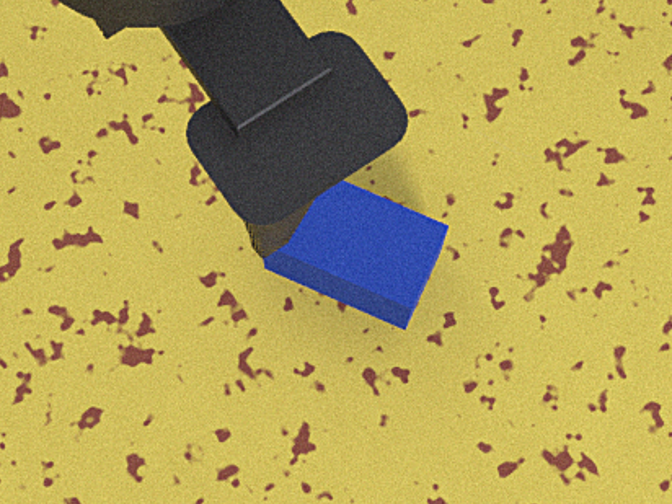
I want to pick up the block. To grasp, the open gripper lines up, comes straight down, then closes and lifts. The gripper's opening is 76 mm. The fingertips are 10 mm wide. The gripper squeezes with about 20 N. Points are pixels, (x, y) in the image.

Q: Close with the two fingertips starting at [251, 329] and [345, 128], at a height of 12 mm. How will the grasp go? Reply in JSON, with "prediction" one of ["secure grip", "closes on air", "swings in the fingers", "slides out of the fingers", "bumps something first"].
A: {"prediction": "secure grip"}
